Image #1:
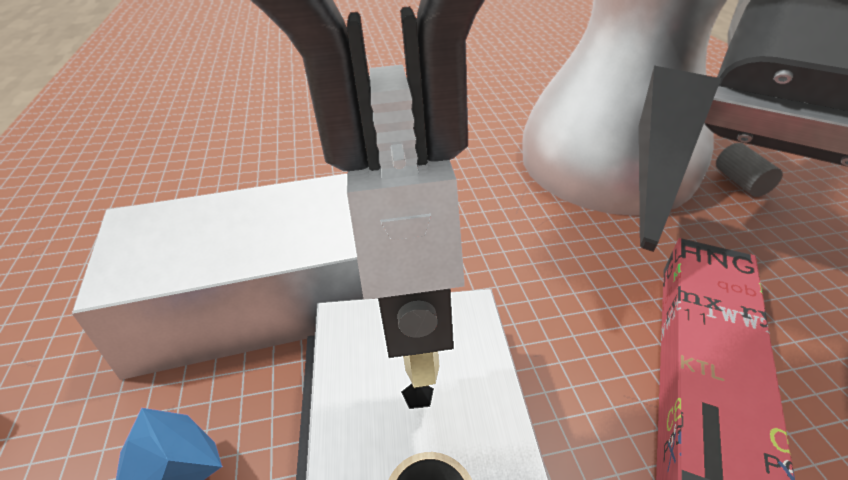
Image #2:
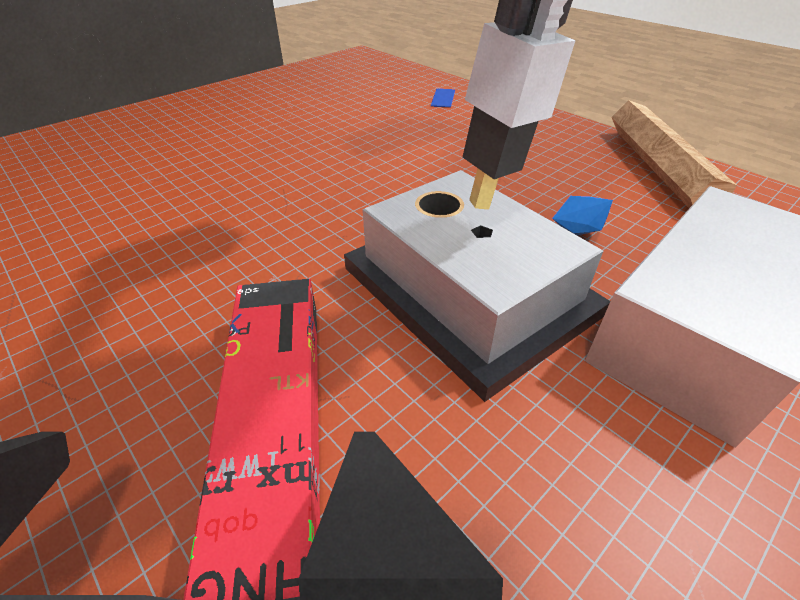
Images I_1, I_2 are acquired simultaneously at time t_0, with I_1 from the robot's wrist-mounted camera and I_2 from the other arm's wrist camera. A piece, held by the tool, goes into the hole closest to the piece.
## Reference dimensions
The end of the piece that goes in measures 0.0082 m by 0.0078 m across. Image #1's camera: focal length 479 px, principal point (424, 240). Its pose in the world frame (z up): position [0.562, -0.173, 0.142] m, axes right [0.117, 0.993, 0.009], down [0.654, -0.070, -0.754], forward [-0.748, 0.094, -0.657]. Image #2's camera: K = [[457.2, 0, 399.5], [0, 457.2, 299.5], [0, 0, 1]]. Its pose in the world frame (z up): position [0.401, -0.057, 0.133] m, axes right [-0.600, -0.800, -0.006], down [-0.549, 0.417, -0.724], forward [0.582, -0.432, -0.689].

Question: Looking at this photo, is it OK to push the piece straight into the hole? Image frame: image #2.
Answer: Not yet. Tilt the piece's back end 7° left, pivoting on its tip. Move the piece 2.0 mm right. Then guide it straight in.
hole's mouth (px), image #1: (418, 394)
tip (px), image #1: (423, 374)
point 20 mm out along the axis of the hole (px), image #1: (418, 346)
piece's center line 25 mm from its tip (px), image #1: (413, 295)
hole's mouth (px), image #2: (482, 231)
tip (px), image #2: (480, 203)
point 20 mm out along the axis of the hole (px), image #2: (489, 184)
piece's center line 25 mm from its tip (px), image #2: (499, 137)
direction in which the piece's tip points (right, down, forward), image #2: [-0.11, 0.69, 0.71]
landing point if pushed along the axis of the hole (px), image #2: (477, 230)
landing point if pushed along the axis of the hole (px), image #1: (422, 400)
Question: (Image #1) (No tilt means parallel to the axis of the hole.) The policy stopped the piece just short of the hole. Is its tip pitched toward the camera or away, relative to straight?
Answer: Its tip is pitched toward the camera.
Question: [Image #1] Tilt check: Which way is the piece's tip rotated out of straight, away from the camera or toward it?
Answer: The tip is rotated 5° toward the camera.
